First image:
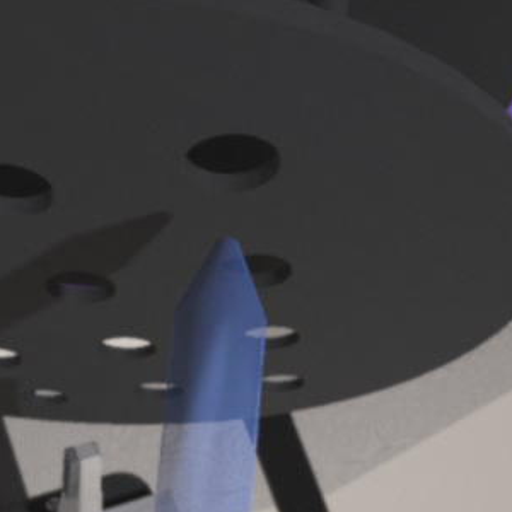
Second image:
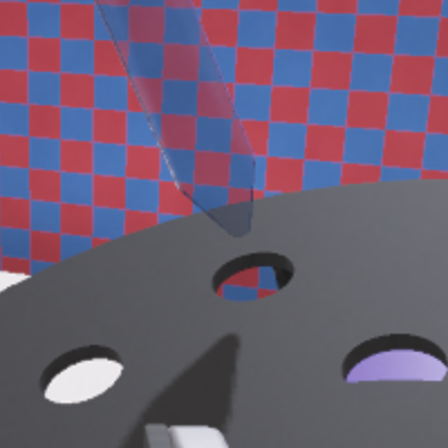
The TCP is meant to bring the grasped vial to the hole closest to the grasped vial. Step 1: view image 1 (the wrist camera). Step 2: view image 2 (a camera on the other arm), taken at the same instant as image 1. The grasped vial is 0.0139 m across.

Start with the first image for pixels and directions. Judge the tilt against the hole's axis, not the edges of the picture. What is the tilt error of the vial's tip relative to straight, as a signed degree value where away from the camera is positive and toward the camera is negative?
+5°
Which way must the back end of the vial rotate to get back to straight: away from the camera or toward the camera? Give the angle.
Away from the camera, 5°
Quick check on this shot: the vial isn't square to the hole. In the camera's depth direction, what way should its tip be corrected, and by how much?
Toward the camera, 5°
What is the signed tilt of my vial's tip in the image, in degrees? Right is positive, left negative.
5°
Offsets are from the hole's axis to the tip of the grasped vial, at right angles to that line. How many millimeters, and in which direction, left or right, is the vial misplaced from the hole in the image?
1 mm, left
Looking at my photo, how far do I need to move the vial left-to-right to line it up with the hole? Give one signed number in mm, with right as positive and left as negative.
+1 mm
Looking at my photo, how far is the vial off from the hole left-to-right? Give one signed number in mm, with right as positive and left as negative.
-1 mm
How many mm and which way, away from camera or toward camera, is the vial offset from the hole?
3 mm away from the camera.
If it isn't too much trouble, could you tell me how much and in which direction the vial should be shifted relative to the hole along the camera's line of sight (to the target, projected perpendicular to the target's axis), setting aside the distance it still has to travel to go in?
3 mm toward the camera
